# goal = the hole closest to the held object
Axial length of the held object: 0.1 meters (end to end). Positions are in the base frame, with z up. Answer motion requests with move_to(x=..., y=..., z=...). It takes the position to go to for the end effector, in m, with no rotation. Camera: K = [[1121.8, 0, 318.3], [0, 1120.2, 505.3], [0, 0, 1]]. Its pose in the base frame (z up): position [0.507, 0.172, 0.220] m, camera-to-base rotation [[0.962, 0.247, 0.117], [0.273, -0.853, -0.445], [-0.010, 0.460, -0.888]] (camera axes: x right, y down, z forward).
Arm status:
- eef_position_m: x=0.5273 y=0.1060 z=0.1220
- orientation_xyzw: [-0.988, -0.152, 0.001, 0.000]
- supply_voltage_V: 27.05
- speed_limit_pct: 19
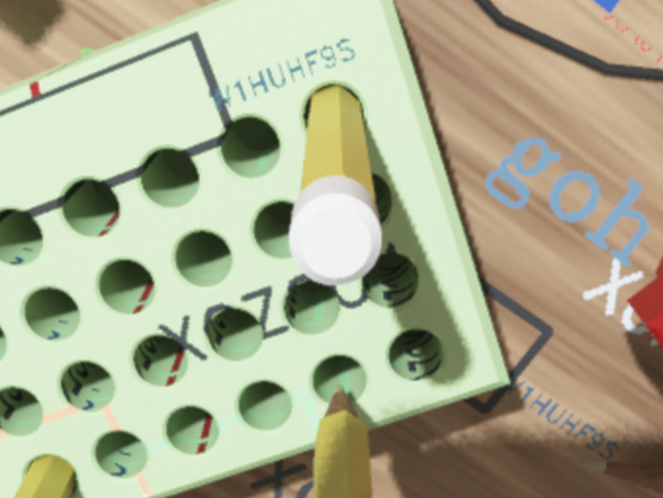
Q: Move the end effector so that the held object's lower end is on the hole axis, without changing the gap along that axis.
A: move_to(x=0.5272, y=0.1062, z=0.1220)

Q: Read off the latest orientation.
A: [-0.988, -0.152, 0.001, 0.000]
